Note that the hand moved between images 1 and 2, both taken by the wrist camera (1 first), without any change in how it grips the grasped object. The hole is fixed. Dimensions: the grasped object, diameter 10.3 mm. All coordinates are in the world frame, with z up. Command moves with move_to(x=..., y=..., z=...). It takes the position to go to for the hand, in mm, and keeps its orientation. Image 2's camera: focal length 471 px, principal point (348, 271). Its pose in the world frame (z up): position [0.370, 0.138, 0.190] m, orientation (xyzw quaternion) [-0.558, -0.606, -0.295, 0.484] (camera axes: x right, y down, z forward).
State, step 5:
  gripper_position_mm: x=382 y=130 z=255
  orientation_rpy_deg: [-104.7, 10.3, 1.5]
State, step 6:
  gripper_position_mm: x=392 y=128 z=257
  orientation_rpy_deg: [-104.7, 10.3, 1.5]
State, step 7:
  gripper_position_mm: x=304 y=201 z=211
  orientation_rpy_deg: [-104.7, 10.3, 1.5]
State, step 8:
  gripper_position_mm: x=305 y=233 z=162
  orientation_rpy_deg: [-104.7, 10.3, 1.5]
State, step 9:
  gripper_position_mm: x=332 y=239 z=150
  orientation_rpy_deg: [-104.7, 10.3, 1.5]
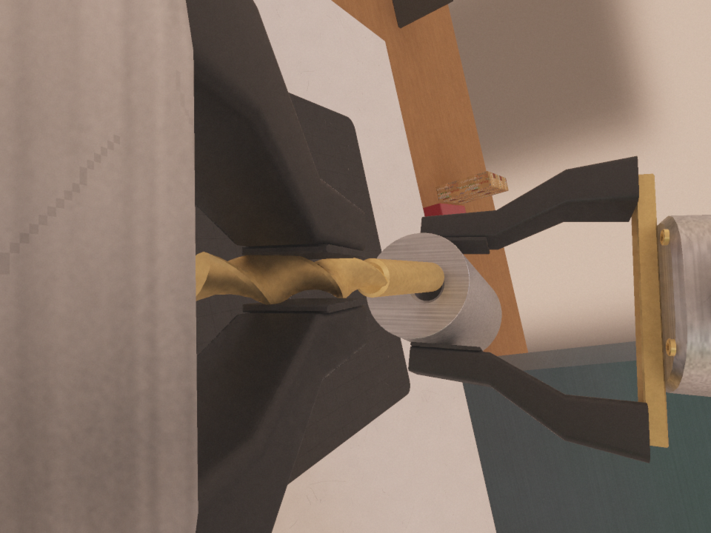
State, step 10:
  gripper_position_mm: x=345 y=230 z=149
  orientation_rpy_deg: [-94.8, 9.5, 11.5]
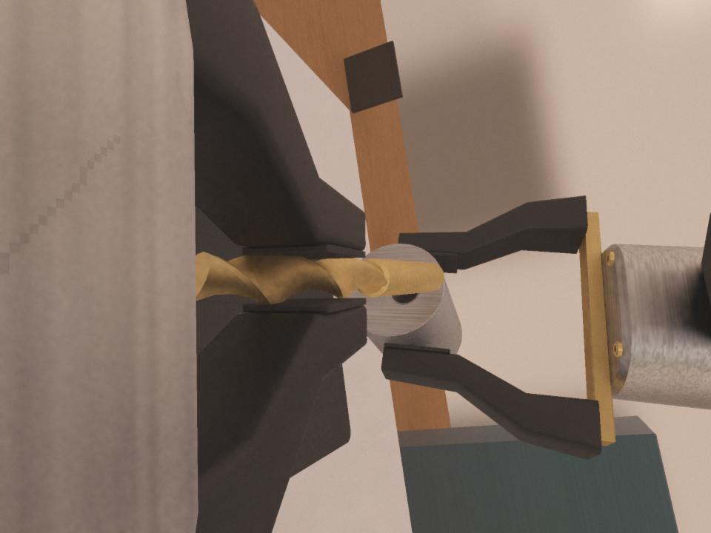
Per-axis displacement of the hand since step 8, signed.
x=40 y=-3 z=-13
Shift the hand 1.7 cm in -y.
move_to(x=345, y=213, z=149)
